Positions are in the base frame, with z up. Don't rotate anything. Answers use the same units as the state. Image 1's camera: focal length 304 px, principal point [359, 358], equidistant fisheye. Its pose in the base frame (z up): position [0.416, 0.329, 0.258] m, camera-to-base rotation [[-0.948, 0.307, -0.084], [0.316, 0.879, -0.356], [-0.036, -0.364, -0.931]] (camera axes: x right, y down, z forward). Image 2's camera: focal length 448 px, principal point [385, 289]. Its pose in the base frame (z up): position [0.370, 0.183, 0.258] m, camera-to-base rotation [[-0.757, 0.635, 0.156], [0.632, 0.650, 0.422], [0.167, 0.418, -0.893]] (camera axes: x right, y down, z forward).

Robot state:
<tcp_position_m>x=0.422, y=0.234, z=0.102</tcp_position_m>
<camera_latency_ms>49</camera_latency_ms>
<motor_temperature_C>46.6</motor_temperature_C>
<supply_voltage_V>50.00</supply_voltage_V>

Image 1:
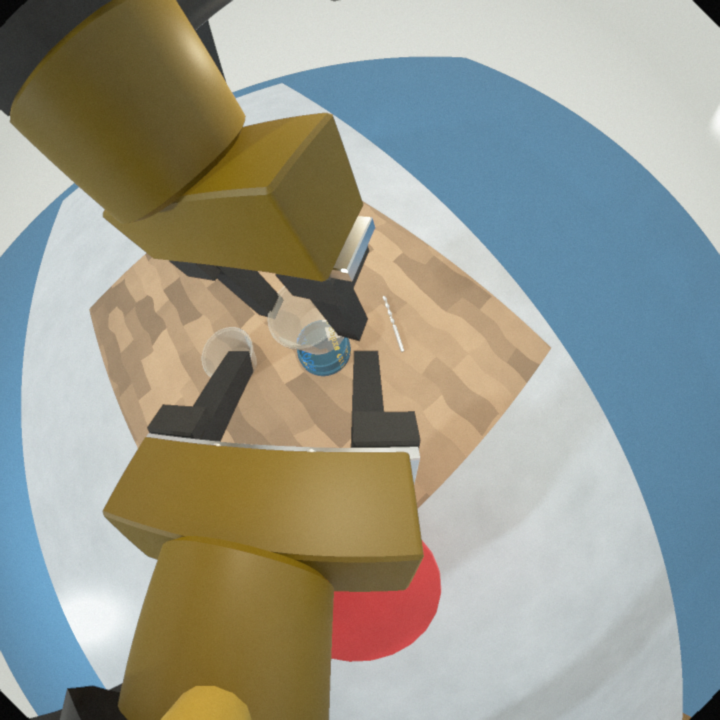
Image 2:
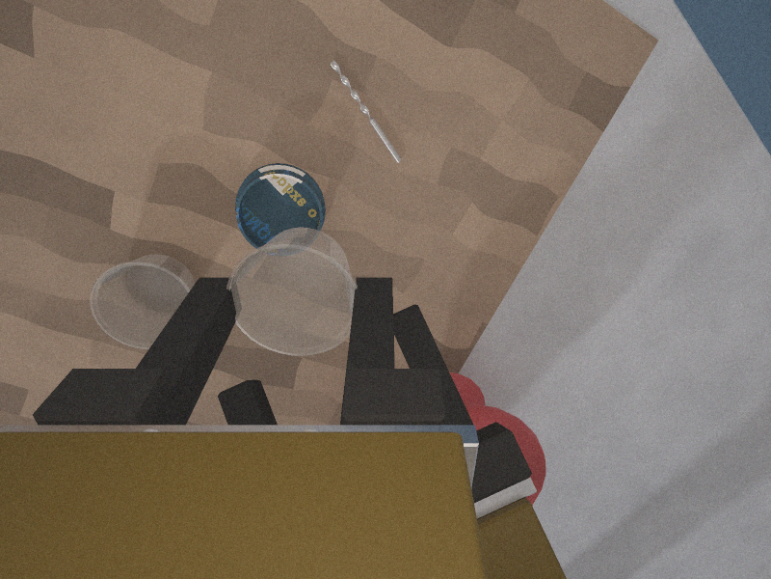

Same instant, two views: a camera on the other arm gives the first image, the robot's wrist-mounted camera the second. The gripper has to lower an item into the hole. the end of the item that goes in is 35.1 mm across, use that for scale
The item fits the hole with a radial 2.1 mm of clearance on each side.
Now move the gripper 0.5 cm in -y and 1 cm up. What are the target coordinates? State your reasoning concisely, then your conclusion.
Now at x=0.422, y=0.234, z=0.102
Move by x=0.000, y=-0.005, z=0.010
x: 0.422 + 0.000 = 0.422
y: 0.234 - 0.005 = 0.229
z: 0.102 + 0.010 = 0.112
Final answer: x=0.422, y=0.229, z=0.112
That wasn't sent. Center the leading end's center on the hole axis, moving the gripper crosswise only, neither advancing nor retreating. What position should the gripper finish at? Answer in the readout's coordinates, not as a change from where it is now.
x=0.426, y=0.220, z=0.102
